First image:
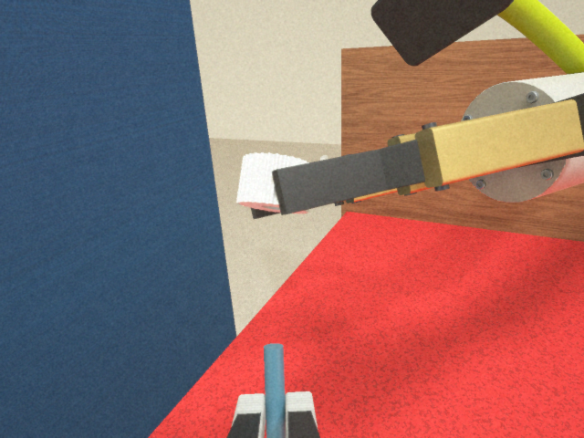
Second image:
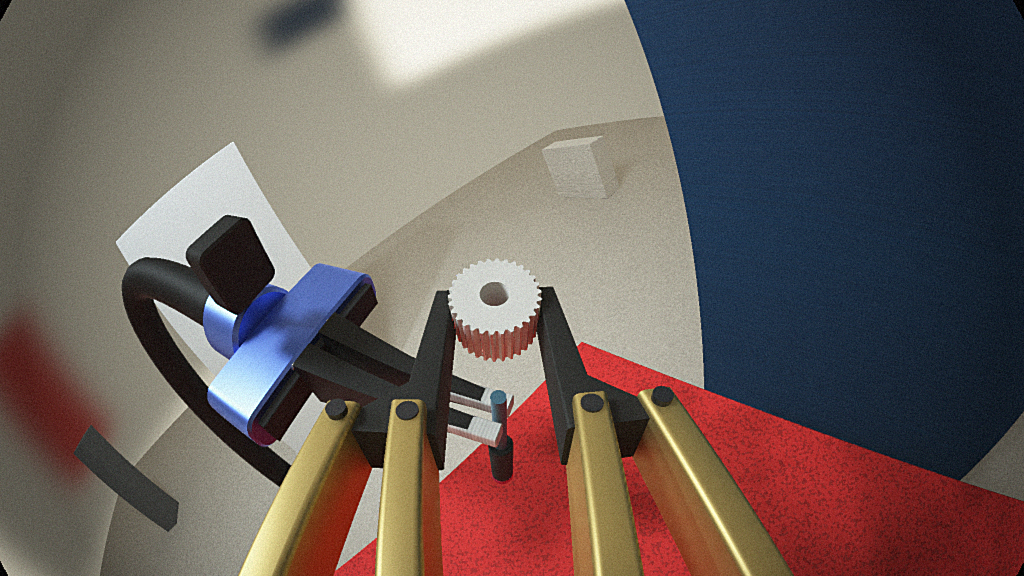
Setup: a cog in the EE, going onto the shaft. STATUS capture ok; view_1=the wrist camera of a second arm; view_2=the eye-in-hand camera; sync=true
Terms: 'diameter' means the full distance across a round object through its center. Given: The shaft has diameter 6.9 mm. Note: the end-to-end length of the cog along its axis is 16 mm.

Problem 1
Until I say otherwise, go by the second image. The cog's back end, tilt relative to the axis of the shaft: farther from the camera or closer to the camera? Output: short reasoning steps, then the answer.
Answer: Leading end at (496, 324)
10 mm back along its center line: (495, 306)
If it were straight, that would be at (495, 301)
The difference has a component of 4.3 px closer to the camera
At about 2.5 px/mm, that's 4.3 / 2.5 = 1.7 mm
Its back end leans asin(1.7 / 10) = 10° that way, so its leading end points farther from the camera
=> Closer

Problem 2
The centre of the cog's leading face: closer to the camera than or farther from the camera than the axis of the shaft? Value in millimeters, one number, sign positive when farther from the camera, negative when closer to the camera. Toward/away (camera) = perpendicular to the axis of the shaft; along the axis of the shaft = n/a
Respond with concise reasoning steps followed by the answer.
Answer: The second image: leading end at (496, 324), shaft at (498, 396)
The first image: leading end at (272, 207), shaft at (273, 346)
Let g be the gap along the axis, d the offset away from the second image's camera, and s the offset to the right in the second image
s ≈ 0.4 mm
In the second image it looks 22.2 mm out along the axis: 0.49 g + 0.87 d = 22.2
In the first image it looks 46.1 mm out along the axis: 0.96 g - 0.1 d + 0.27 s = 46.1
Solving: g = 47.8 mm, d = -1.4 mm
=> -1.4
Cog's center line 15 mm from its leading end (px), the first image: (278, 166)
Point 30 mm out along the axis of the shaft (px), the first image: (270, 259)
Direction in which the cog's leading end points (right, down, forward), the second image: [-0.01, 0.59, 0.81]
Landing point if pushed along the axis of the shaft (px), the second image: (499, 400)
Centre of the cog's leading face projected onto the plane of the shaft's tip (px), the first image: (277, 345)
